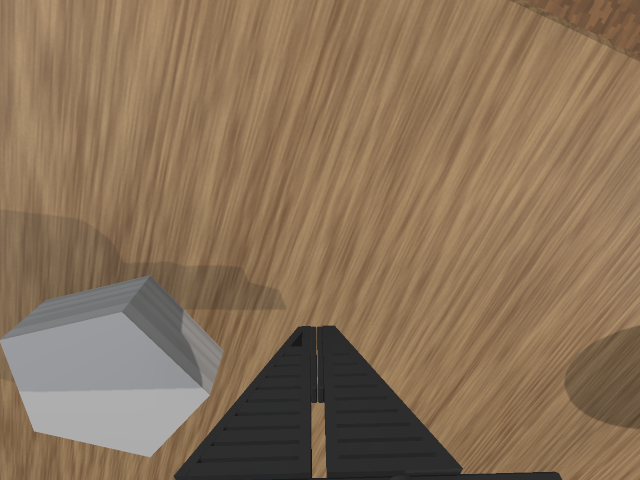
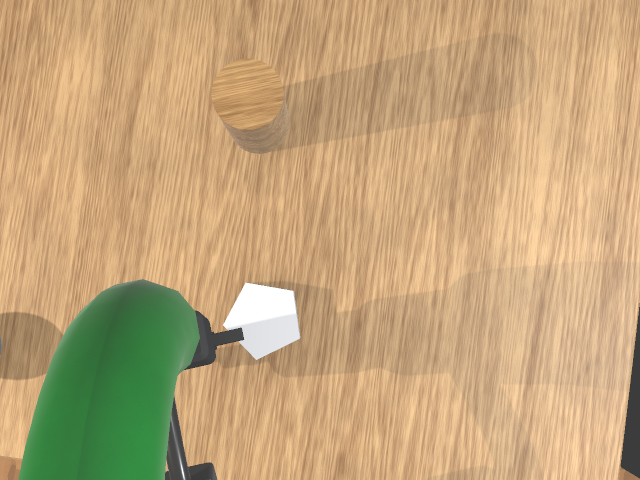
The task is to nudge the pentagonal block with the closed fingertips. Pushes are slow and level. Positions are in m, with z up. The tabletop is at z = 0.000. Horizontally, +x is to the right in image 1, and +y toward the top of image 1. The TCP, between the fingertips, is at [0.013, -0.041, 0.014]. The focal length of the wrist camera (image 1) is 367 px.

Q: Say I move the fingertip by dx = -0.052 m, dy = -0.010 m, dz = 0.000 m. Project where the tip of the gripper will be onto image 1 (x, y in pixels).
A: [169, 358]

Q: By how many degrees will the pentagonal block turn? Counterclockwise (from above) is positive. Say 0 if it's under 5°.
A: 0
